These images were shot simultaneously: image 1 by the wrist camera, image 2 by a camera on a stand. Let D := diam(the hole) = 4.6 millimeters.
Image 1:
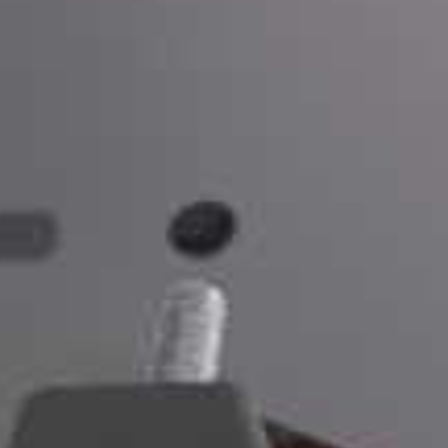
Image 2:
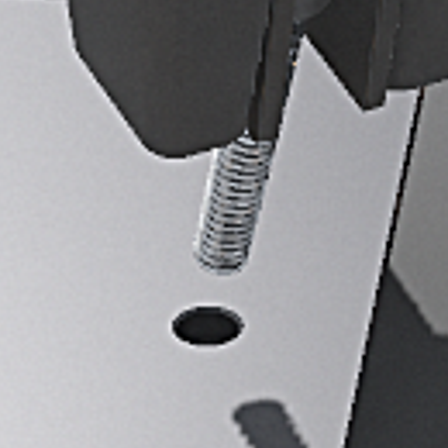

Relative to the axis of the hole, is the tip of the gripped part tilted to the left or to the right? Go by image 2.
Left
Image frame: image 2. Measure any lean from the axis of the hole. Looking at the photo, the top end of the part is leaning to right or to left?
right
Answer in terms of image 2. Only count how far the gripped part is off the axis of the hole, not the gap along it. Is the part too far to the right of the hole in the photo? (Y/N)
Y
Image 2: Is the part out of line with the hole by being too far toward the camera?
Yes
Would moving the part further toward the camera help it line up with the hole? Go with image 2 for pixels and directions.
No
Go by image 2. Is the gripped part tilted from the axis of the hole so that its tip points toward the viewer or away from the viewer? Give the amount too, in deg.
Away, 20°
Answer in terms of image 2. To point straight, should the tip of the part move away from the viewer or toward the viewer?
toward
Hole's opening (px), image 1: (201,232)
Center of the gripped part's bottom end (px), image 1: (193,304)
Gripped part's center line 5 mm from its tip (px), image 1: (185,353)
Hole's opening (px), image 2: (207,326)
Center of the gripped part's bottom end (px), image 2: (220,254)
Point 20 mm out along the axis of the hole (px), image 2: (198,74)
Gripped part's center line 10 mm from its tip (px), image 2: (241,162)
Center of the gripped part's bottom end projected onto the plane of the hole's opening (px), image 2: (223,345)
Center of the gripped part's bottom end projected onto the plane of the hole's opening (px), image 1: (162,237)
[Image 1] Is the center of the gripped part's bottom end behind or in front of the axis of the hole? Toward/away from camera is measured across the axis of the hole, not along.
In front
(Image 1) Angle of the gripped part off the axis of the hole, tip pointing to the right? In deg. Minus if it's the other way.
20
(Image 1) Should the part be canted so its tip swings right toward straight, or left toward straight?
Left
